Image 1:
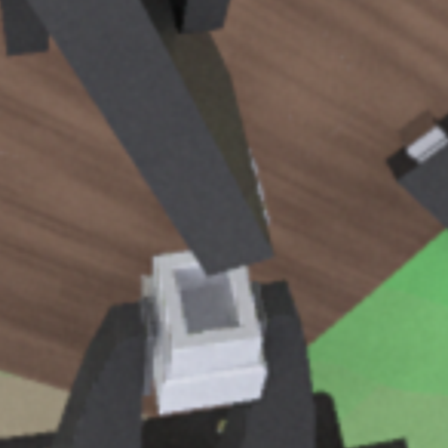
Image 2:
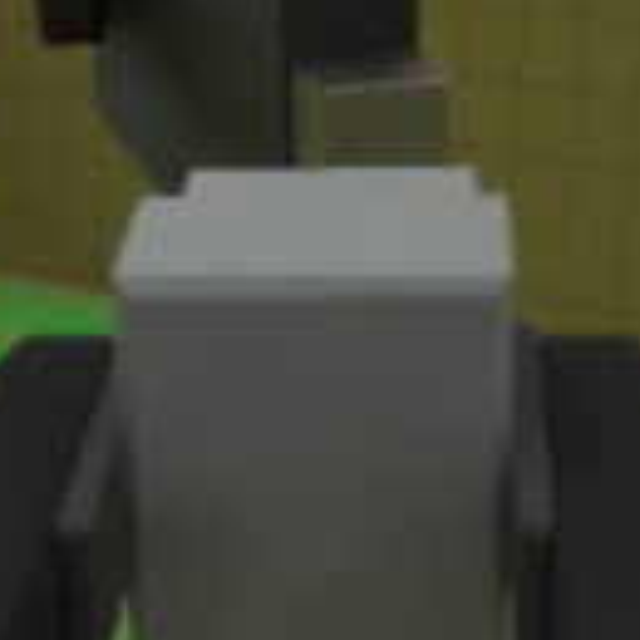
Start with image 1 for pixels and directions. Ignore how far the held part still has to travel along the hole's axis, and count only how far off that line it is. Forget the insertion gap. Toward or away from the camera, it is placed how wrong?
Too far away from the camera

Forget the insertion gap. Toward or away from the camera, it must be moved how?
Toward the camera

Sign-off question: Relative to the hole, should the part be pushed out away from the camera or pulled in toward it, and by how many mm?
In toward the camera, 0.6 mm

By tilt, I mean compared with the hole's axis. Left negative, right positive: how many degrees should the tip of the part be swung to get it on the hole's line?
-17°

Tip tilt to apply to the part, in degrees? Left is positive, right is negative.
+17°

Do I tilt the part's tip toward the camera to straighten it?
Yes.

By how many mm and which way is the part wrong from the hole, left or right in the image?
2.2 mm right
